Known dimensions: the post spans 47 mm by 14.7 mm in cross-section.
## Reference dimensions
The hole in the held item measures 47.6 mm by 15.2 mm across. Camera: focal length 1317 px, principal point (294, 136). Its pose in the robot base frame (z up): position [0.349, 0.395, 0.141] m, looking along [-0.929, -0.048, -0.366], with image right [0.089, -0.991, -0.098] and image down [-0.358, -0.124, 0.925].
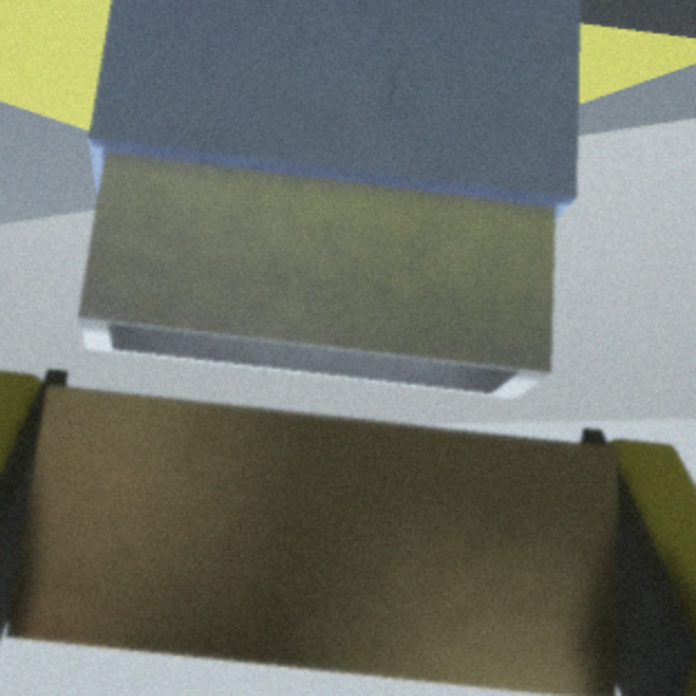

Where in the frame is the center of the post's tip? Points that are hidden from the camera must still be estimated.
(309, 360)
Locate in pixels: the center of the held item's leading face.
(325, 432)
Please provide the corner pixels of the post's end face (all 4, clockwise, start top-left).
(77, 317), (551, 373), (515, 398), (86, 348)
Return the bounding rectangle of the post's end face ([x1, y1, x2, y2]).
[77, 317, 551, 398]
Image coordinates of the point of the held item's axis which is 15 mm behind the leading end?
(310, 595)
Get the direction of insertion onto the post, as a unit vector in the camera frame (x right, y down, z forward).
[0.10, -0.93, 0.37]
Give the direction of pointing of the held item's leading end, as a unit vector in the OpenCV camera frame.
[0.10, -0.92, 0.38]
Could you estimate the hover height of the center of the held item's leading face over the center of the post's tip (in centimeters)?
0.81
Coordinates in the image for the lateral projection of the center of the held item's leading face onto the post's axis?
(301, 439)
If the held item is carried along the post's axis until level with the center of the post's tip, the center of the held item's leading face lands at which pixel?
(332, 350)
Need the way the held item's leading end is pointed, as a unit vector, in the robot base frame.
[-0.01, 0.00, -1.00]
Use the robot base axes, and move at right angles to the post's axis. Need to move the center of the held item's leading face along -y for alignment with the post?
no
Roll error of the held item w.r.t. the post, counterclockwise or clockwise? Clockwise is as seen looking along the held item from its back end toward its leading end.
counterclockwise
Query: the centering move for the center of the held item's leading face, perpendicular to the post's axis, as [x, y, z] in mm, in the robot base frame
[-5.9, 1.7, 0.0]
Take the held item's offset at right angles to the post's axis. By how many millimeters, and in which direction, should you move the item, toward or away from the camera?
5.7 mm away from the camera
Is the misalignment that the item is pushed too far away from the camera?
No
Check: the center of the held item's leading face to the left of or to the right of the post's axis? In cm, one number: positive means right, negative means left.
0.23
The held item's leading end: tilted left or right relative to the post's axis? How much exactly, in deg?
0°
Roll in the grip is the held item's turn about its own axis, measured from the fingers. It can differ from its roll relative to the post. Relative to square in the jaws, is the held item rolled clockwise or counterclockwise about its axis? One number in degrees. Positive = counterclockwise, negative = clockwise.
0
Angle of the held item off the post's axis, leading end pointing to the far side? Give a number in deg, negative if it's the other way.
1
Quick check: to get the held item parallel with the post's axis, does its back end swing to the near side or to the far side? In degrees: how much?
1° to the far side
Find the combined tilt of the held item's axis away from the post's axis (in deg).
1
